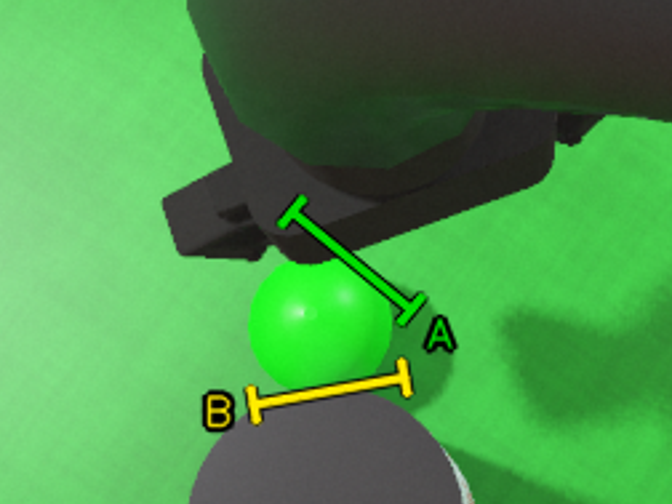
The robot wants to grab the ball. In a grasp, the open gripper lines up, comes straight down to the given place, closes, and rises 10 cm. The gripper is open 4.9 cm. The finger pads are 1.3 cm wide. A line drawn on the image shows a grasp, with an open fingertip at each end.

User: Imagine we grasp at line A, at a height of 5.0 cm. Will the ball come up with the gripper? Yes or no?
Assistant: No
